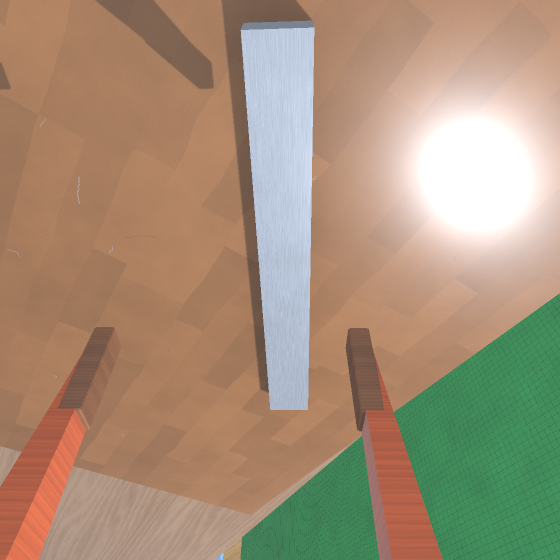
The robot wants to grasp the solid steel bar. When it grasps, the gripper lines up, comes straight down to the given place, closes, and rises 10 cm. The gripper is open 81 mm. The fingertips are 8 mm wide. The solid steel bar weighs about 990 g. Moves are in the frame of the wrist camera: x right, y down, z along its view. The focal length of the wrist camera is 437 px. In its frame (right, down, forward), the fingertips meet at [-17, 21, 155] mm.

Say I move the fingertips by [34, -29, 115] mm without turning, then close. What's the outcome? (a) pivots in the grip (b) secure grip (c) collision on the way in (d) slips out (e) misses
b

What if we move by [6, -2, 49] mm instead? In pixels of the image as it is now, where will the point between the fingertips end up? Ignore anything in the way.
[257, 319]

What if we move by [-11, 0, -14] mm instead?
[193, 343]

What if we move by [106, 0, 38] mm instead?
[481, 326]

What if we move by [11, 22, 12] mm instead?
[264, 390]

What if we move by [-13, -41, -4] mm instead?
[194, 220]

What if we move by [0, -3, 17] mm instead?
[237, 323]

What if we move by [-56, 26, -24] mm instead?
[38, 435]
